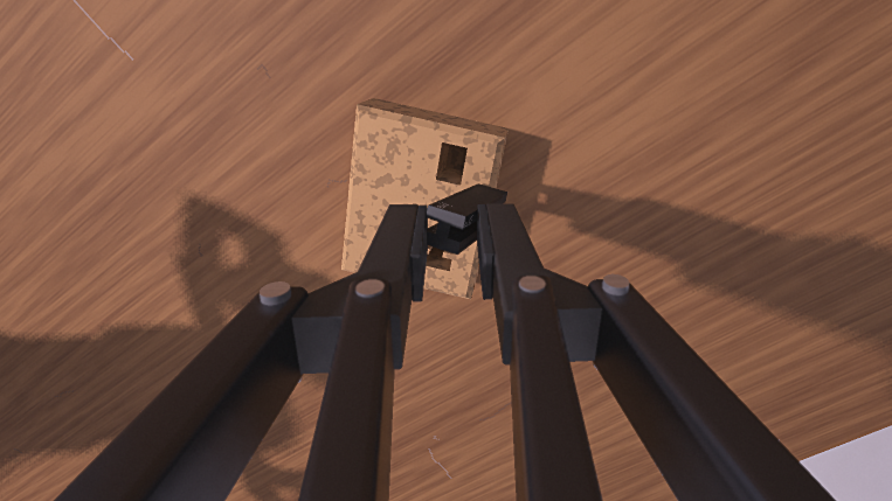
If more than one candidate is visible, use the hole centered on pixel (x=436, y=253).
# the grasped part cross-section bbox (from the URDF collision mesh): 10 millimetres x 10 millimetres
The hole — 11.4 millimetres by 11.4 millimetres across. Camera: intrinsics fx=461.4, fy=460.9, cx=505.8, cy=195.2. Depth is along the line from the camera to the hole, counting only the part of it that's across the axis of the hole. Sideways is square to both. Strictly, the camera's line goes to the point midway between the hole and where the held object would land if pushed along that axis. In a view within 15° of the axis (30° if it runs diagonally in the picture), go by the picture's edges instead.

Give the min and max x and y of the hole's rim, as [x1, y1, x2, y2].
[417, 234, 454, 271]

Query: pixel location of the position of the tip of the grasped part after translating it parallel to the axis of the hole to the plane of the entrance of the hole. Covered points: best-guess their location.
(490, 199)

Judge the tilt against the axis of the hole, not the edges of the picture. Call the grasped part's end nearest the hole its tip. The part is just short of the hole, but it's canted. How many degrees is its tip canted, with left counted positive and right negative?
-15°

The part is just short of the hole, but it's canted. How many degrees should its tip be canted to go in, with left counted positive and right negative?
+15°

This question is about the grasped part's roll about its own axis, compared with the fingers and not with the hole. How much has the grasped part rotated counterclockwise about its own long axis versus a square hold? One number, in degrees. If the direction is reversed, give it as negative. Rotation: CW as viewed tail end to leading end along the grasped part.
-12

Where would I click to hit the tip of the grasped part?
(489, 202)

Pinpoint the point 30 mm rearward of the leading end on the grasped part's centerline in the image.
(451, 225)

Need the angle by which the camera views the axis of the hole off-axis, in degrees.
30°

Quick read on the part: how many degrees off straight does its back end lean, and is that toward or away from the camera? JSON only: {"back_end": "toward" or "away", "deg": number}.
{"back_end": "toward", "deg": 3}

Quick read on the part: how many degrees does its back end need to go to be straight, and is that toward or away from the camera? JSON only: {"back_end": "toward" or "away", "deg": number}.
{"back_end": "away", "deg": 3}

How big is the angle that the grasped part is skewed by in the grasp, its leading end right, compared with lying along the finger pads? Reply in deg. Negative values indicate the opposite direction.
23

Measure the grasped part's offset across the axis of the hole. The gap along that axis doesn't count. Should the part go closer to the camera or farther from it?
Farther

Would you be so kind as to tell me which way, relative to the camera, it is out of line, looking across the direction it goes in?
Toward the camera
